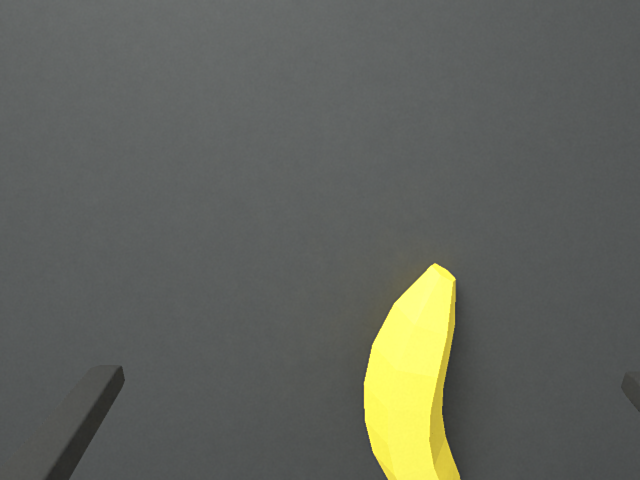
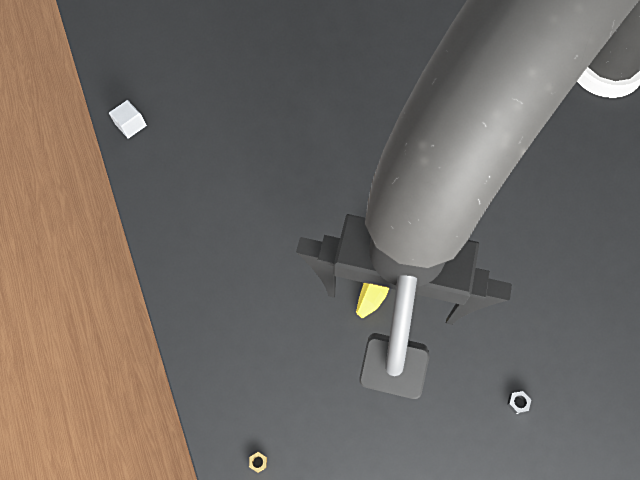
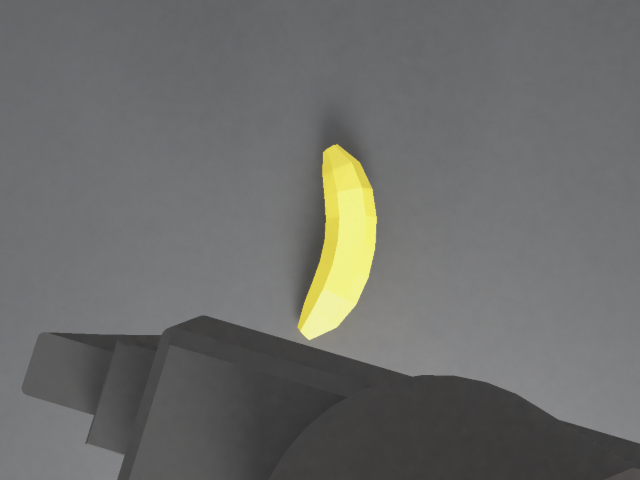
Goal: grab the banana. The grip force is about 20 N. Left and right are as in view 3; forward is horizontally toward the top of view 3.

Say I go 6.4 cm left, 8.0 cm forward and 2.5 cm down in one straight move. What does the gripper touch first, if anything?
Nothing
